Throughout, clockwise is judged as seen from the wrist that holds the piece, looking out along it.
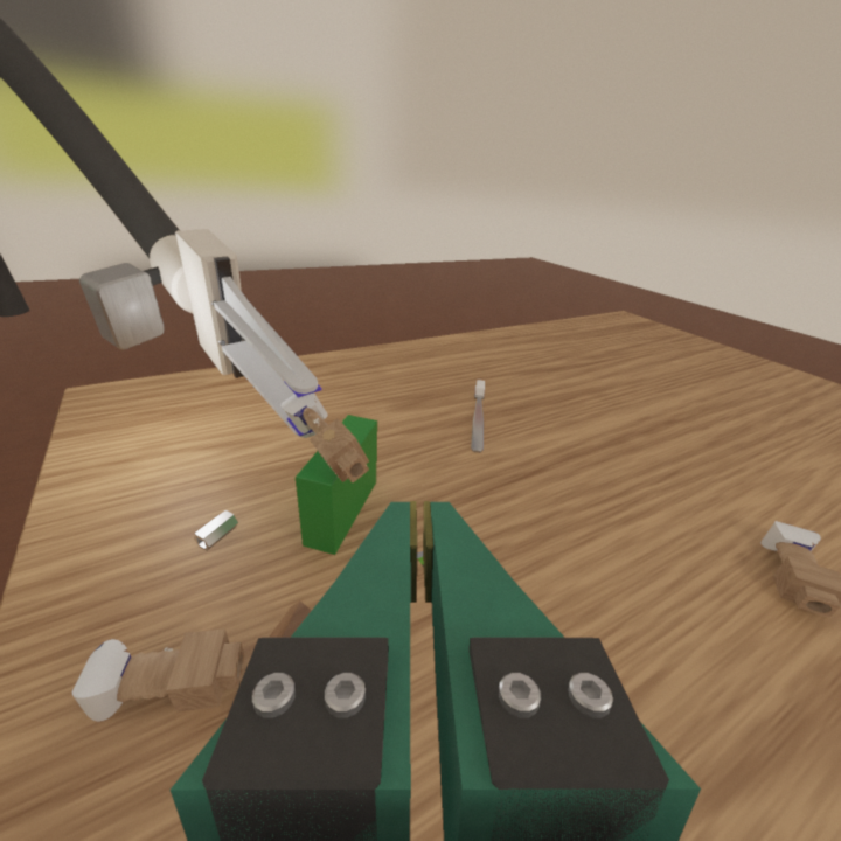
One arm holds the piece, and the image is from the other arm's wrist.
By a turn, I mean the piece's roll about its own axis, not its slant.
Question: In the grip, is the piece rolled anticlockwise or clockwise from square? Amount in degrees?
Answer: 24° clockwise
